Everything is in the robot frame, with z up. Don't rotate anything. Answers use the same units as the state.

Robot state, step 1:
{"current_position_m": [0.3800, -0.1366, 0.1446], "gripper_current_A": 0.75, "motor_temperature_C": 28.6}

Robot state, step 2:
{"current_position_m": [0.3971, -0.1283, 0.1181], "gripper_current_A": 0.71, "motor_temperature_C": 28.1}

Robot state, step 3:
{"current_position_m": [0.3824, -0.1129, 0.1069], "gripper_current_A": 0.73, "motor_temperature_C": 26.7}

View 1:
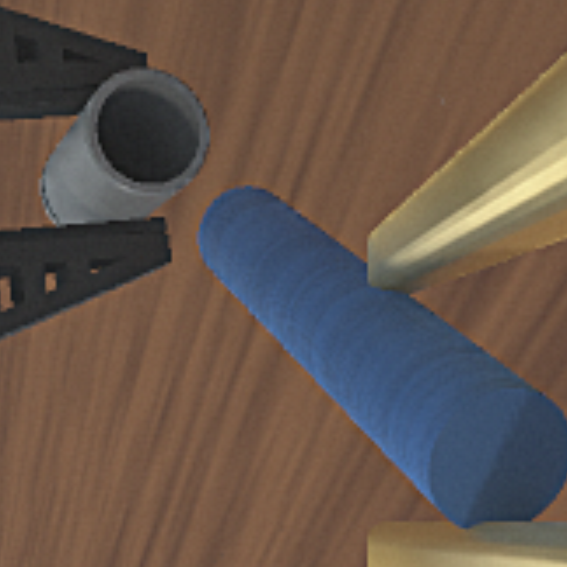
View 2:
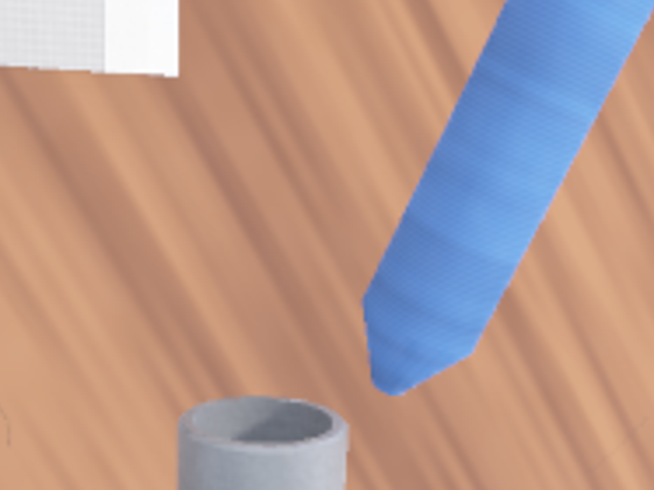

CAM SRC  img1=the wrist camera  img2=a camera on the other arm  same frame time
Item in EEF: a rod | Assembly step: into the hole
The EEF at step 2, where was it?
[0.3971, -0.1283, 0.1181]
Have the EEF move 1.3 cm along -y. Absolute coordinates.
[0.3824, -0.1259, 0.1069]
